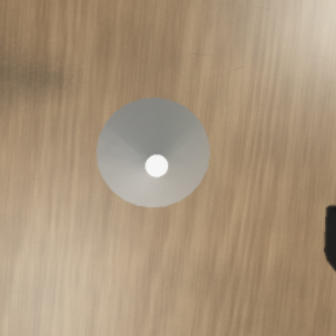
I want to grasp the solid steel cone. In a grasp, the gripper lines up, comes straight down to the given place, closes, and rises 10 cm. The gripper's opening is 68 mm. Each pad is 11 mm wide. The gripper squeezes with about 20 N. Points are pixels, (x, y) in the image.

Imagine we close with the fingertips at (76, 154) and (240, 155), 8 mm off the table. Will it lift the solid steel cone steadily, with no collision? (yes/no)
no
